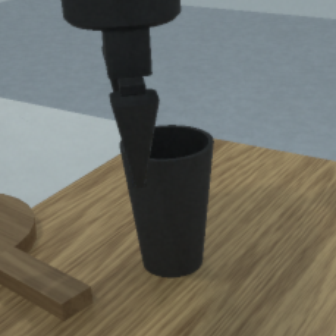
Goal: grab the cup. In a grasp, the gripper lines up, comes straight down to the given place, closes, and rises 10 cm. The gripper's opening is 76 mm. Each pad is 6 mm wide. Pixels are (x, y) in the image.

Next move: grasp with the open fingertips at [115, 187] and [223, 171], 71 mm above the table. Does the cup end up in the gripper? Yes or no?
Yes
